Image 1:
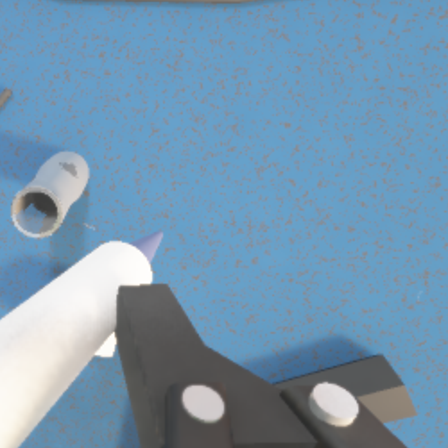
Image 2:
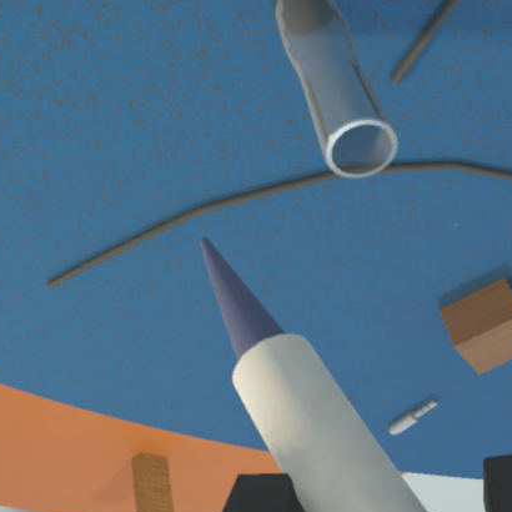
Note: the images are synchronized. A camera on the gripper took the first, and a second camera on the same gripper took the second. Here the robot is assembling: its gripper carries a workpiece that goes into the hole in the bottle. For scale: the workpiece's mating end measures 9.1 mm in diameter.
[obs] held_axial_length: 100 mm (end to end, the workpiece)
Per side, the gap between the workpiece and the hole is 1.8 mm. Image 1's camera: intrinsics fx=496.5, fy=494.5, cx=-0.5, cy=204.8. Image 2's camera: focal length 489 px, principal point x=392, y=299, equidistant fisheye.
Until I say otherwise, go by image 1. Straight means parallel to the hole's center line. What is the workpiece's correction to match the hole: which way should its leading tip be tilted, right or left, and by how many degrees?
Left, 18 degrees

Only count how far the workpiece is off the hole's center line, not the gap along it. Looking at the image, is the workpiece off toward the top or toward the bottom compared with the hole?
It's off toward the bottom of the image.

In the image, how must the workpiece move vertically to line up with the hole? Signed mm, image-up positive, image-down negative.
+0.8 mm

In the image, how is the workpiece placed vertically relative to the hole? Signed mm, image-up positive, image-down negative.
-0.8 mm

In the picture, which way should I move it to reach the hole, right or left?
left

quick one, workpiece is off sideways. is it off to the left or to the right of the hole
to the right

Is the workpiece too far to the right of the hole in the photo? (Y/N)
Y
